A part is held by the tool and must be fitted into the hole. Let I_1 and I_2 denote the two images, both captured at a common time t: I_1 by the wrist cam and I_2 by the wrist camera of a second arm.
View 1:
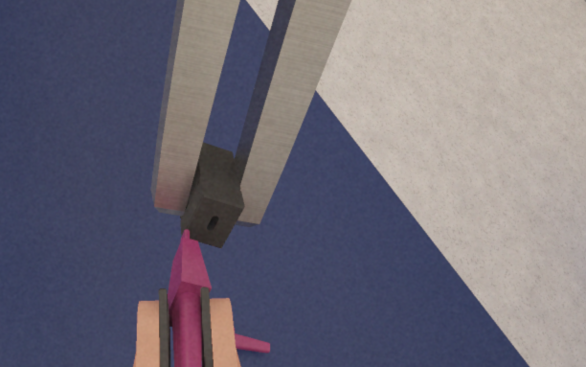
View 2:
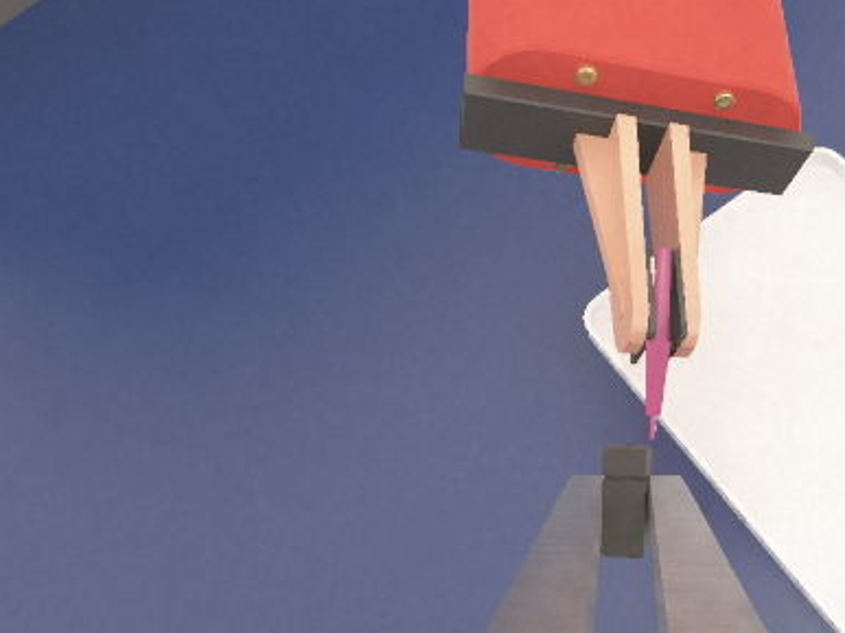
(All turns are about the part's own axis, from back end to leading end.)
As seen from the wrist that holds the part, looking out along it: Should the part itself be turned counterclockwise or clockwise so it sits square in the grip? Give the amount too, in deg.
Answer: counterclockwise, 20 degrees
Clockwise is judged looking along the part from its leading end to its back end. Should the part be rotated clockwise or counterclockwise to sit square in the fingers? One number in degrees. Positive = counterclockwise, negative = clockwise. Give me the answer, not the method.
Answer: -20
